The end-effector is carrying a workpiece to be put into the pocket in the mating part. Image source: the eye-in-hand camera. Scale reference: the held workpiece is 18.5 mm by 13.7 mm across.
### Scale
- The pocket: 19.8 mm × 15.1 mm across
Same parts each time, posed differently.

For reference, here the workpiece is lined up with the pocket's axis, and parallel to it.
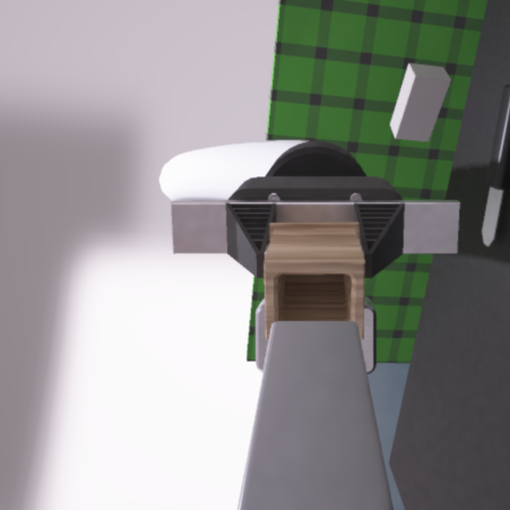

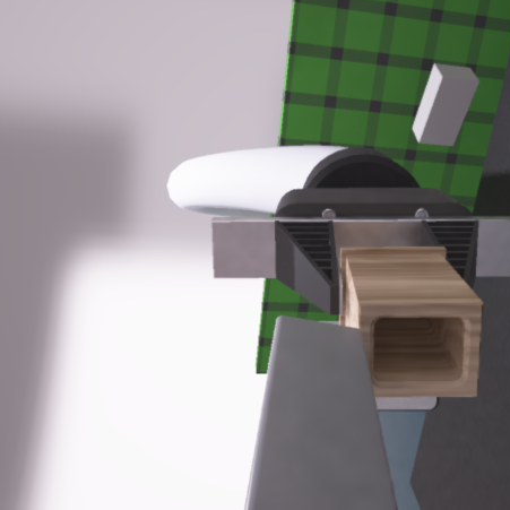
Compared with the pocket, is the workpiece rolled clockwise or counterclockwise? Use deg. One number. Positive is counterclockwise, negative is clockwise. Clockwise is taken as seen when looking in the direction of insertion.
-10
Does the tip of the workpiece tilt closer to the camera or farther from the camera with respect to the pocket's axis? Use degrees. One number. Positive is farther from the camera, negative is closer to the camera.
0
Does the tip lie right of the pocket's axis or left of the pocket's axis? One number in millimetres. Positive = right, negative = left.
-22
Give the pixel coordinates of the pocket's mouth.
(419, 351)
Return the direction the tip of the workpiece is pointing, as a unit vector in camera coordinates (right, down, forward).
[0.00, -0.19, 0.98]
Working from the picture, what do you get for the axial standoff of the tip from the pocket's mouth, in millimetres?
0

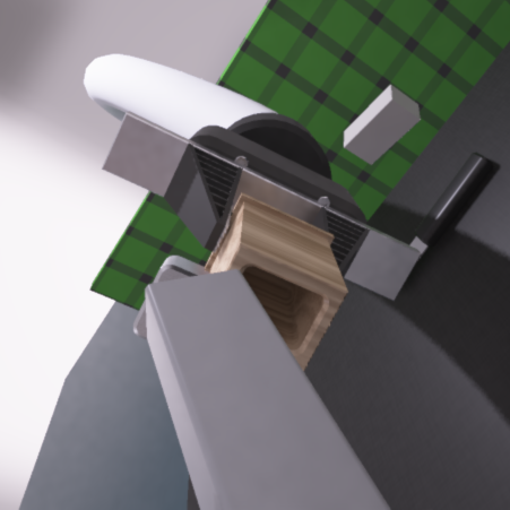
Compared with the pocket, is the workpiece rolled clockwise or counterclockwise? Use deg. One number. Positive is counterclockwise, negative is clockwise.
24
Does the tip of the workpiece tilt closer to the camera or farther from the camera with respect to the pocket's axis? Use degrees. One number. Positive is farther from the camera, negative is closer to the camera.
-11
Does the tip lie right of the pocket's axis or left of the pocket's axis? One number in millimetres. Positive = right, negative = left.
-17
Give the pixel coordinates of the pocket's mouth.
(273, 311)
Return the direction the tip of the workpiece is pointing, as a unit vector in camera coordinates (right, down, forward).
[-0.45, -0.43, 0.78]
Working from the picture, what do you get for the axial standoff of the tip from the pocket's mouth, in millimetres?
11
